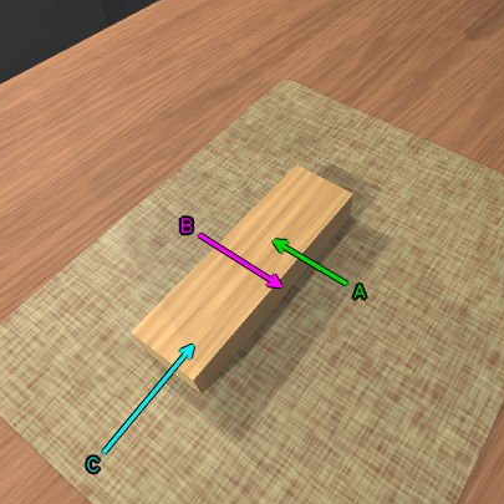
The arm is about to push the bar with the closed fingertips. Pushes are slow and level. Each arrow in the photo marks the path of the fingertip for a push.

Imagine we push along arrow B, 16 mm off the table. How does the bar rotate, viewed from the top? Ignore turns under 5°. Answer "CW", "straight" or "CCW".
CCW
